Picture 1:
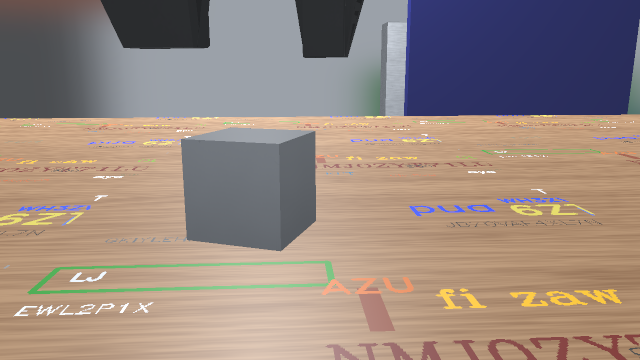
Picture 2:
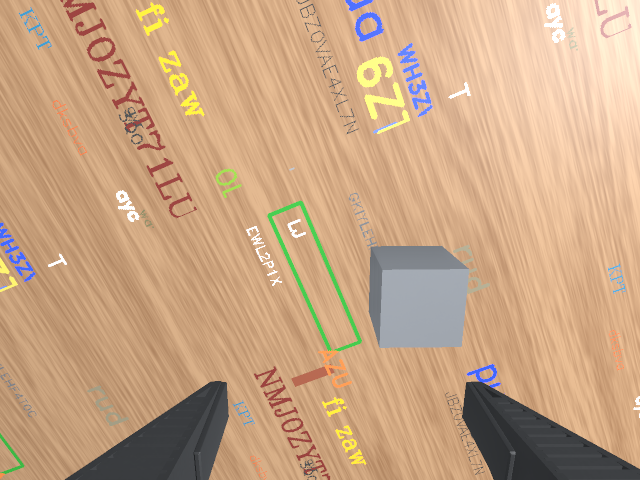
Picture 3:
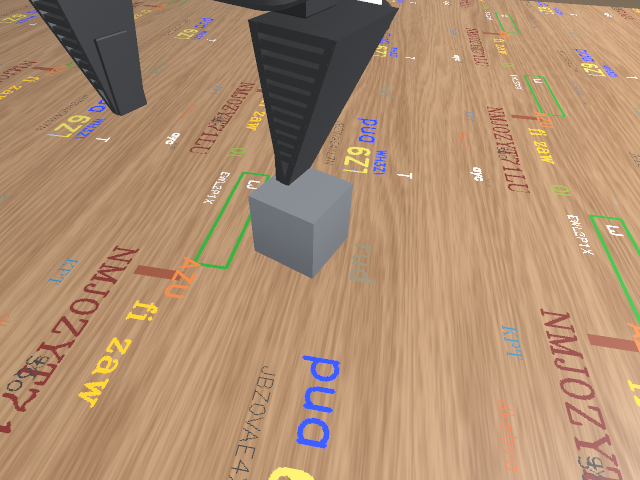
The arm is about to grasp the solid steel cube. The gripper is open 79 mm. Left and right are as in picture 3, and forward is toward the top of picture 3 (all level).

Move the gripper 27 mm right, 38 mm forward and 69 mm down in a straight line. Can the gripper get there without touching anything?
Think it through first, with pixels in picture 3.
Path of the gripper's tip: [204, 138] to [286, 213]
Height above the table: 57 mm to -12 mm
After 30 mm, a finger hits the solid steel cube at [306, 211].
Answer: No.
